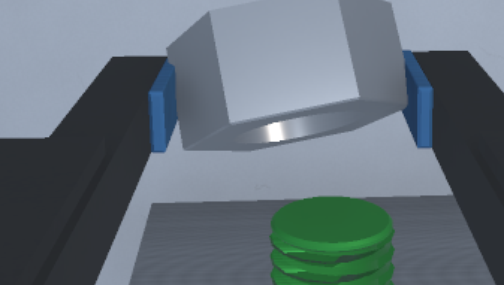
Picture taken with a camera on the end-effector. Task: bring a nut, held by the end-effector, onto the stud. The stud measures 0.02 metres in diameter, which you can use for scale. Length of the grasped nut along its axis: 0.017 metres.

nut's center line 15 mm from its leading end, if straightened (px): (297, 34)
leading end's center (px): (299, 128)
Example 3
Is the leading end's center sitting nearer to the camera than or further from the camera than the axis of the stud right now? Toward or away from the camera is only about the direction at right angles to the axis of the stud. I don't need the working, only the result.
further
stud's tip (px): (331, 218)
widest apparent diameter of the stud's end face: 115 px
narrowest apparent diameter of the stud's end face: 47 px
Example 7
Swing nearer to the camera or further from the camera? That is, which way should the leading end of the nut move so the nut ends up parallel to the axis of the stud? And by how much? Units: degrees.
further, 26°
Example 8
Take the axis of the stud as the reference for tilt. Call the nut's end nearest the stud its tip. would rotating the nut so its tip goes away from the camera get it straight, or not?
yes
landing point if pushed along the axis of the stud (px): (300, 212)
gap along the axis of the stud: 14 mm
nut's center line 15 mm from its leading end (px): (280, 37)
